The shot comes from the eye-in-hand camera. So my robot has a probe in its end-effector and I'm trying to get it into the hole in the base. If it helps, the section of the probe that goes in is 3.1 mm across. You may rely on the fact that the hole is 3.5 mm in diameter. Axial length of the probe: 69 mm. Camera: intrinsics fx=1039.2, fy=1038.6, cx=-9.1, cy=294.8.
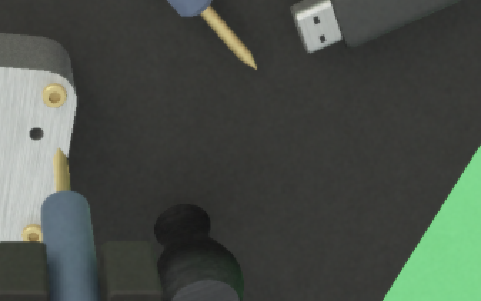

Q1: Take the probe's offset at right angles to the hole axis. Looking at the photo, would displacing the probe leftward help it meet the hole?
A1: Yes

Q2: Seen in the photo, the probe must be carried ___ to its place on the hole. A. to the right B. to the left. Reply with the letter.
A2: B

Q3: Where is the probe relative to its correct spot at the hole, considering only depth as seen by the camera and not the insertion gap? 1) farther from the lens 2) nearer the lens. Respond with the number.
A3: 2

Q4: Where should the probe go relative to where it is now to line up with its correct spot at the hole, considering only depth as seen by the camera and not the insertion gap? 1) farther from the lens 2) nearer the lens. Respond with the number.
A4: 1
